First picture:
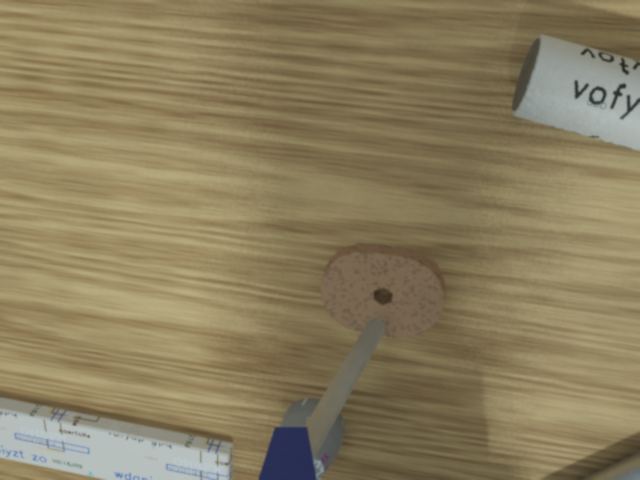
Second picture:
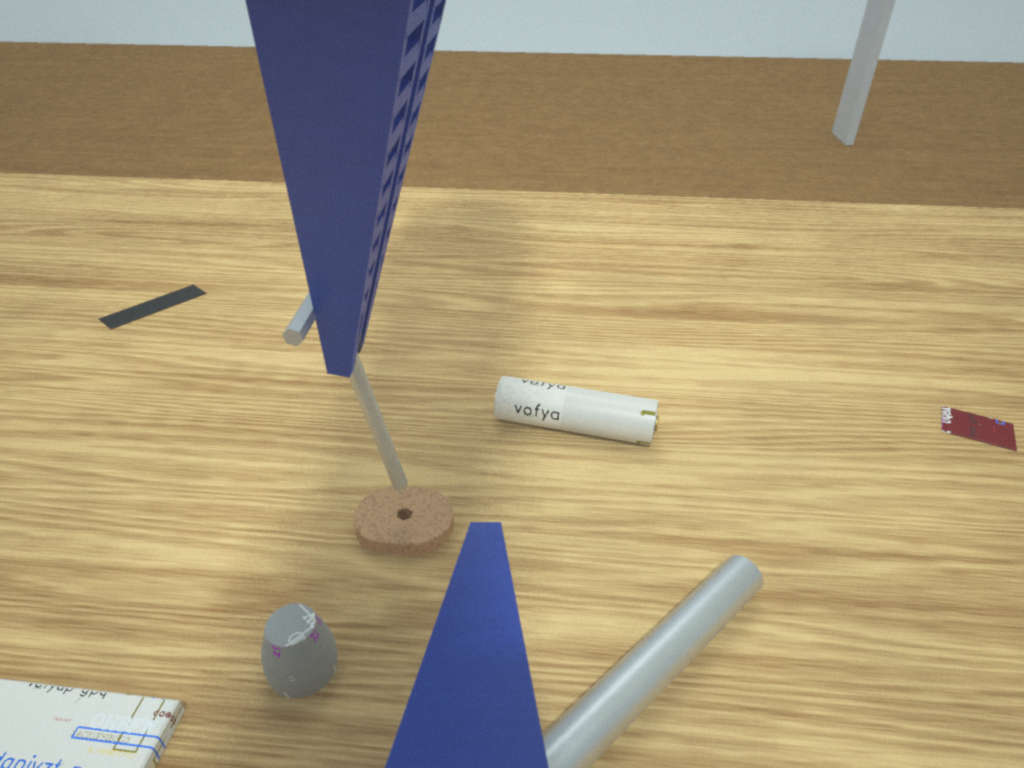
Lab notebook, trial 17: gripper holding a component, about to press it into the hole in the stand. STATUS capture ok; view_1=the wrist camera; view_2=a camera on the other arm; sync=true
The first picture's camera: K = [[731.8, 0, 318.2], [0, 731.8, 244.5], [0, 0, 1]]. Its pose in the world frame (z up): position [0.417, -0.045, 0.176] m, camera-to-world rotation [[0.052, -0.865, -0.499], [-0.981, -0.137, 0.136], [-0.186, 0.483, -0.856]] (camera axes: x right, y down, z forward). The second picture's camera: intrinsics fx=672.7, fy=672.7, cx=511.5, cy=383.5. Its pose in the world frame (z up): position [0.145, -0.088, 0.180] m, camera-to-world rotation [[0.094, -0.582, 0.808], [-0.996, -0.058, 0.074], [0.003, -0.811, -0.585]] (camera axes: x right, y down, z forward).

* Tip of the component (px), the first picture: [377, 325]
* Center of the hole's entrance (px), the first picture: [382, 297]
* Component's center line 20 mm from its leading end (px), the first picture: [351, 369]
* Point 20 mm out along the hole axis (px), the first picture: [374, 340]
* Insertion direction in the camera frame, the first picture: [0.19, -0.48, 0.86]
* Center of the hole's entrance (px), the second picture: [404, 513]
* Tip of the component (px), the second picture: [401, 486]
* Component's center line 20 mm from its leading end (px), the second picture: [383, 440]
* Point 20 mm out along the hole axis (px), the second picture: [399, 471]
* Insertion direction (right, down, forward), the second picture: [0.00, 0.81, 0.59]
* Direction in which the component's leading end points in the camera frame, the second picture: [0.19, 0.81, 0.56]
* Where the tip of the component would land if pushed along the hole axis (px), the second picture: [404, 513]
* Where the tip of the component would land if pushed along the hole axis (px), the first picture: [382, 297]
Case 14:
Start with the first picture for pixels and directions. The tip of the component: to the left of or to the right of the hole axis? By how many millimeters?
0.0 mm
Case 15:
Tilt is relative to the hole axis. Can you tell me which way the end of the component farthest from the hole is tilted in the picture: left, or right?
Left
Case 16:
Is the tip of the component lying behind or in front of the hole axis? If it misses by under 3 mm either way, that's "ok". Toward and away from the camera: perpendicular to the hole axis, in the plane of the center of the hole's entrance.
ok
